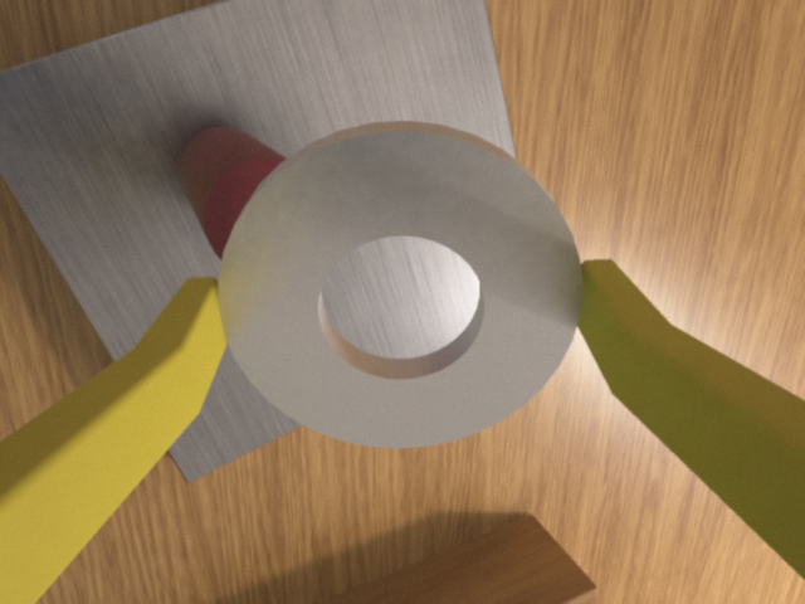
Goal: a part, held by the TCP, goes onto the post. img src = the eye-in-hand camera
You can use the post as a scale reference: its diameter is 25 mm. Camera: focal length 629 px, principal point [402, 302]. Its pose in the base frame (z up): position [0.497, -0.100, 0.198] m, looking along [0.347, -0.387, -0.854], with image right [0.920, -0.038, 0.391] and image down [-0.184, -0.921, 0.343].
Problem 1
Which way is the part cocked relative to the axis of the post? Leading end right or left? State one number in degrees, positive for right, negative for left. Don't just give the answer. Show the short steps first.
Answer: Leading end at [400, 293]
10 mm back along its center line: [402, 322]
If it were straight, that would be at [423, 313]
The difference has a component of 20.2 px left
At about 5.54 px/mm, that's 20.2 / 5.54 = 3.6 mm
Its tail end leans asin(3.6 / 10) = 21° that way, so its leading end points right
So: 21
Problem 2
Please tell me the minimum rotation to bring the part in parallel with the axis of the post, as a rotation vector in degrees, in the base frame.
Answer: [-7, 22, 0]
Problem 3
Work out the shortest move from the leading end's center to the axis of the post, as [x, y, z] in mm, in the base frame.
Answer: [-17.3, 9.8, 0.0]
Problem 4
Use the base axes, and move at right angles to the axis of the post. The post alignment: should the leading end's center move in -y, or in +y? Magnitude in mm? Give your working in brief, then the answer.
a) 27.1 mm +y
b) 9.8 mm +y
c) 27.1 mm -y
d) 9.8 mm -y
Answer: Move right ≈ -17.7 mm, along [1.00, -0.04, 0.00]
Move down in the image ≈ -9.1 mm, along [-0.04, -1.00, 0.00]
y: -17.7 × -0.04 + -9.1 × -1.0 = 9.8 mm
So: b
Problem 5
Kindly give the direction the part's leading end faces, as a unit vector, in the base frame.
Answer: [0.37, 0.12, -0.92]
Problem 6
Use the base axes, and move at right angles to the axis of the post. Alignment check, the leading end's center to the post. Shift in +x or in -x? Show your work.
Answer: Move right ≈ -17.7 mm, along [1.00, -0.04, 0.00]
Move down in the image ≈ -9.1 mm, along [-0.04, -1.00, 0.00]
x: -17.7 × 1.0 + -9.1 × -0.04 = -17.3 mm
So: -x
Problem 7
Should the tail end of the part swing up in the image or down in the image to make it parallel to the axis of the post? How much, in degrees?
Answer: Up, 8 deg
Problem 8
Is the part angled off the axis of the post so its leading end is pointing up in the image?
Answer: Yes
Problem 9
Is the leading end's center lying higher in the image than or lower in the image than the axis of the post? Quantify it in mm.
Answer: Lower, 9.1 mm
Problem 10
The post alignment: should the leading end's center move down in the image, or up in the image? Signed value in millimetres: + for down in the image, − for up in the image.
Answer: -9.1
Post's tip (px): [268, 220]
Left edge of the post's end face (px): [204, 226]
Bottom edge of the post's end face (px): [273, 278]
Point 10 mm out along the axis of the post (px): [279, 232]
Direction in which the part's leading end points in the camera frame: [-0.02, -0.50, 0.87]
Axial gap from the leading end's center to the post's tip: 26.6 mm
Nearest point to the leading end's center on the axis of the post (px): [302, 257]
